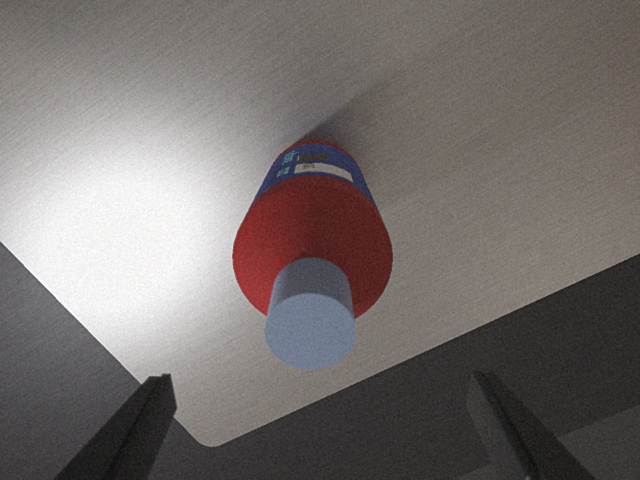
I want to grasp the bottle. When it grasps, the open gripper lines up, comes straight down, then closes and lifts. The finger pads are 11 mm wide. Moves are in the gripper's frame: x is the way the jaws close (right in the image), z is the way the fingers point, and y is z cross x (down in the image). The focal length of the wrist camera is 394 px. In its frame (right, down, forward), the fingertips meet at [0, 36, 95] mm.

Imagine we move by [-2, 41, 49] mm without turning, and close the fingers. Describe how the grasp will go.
The fingers miss it, and close on air.

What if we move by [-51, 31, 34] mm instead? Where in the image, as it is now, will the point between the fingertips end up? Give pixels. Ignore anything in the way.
[176, 386]

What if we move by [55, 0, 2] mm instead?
[541, 381]

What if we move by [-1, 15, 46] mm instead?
[318, 329]

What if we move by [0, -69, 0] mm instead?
[318, 78]

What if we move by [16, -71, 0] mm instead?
[412, 69]

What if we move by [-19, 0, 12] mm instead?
[249, 357]

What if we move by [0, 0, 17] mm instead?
[321, 344]

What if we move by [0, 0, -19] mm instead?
[321, 458]
